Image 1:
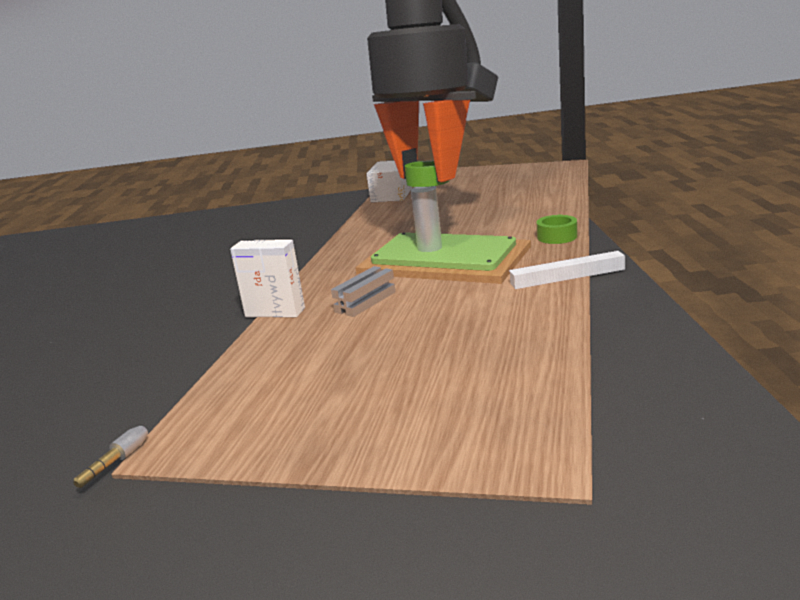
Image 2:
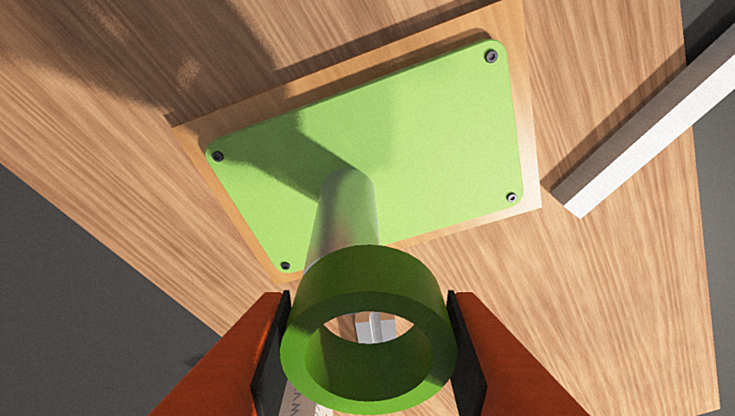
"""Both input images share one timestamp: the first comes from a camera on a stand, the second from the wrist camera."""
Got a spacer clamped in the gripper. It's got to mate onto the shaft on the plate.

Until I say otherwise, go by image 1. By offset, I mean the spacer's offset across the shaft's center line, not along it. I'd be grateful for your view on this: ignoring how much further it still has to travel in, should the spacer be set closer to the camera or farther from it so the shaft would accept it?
farther
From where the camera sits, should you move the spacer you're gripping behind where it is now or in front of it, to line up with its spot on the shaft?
Behind
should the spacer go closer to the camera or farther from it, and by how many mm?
farther from the camera, 5.3 mm
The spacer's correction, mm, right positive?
-4.3 mm
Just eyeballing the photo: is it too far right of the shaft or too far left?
It's too far right.
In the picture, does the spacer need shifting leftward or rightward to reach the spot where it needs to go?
It needs shifting leftward.
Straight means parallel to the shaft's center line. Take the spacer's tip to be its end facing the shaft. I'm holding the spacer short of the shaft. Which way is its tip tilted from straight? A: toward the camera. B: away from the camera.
A
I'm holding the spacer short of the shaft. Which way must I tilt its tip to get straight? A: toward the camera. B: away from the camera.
B
